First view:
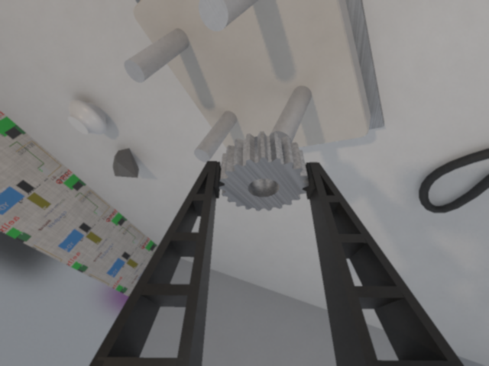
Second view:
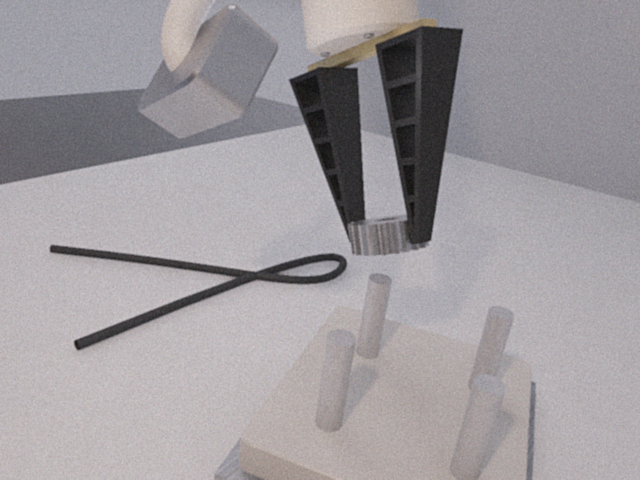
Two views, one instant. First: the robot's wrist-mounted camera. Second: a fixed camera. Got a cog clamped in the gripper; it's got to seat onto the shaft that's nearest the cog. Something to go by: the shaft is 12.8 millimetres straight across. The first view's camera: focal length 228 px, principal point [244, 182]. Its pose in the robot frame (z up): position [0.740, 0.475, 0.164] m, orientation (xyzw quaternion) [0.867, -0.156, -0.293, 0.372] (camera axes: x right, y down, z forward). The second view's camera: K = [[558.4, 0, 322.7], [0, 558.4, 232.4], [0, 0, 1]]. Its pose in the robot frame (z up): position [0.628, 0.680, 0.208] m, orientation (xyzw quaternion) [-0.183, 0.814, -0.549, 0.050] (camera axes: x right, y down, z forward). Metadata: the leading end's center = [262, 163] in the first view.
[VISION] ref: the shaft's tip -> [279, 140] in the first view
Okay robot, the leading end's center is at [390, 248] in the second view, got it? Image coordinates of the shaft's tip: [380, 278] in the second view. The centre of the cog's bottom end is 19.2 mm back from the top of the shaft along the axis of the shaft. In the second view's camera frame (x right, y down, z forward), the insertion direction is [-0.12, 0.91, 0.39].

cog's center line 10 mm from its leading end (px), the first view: [263, 178]
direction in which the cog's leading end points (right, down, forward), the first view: [0.01, -0.79, 0.61]
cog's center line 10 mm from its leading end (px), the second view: [387, 230]
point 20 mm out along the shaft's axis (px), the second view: [386, 245]
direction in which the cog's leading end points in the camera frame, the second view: [0.13, 0.99, 0.10]
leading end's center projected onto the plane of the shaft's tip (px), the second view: [384, 281]
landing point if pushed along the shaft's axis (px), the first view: [274, 139]
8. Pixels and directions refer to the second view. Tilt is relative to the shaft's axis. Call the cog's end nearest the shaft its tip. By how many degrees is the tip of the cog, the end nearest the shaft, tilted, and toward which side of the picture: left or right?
17° to the right
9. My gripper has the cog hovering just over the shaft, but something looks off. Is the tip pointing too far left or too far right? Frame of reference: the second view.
Too far right.
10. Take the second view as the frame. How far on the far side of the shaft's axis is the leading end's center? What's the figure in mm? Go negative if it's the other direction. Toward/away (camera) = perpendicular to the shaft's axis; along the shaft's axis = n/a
-2
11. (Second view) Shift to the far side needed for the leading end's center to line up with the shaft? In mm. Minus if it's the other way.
2
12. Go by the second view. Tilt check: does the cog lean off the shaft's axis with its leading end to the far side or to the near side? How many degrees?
15° to the near side
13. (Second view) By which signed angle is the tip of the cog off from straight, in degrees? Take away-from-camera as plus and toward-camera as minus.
-15°
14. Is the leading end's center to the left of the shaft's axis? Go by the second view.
no
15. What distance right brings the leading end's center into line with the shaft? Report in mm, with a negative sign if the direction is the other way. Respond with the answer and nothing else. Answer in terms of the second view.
-2
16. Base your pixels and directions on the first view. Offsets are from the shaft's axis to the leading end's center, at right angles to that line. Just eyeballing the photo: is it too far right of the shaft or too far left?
It's too far left.
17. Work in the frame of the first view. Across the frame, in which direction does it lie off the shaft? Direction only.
left
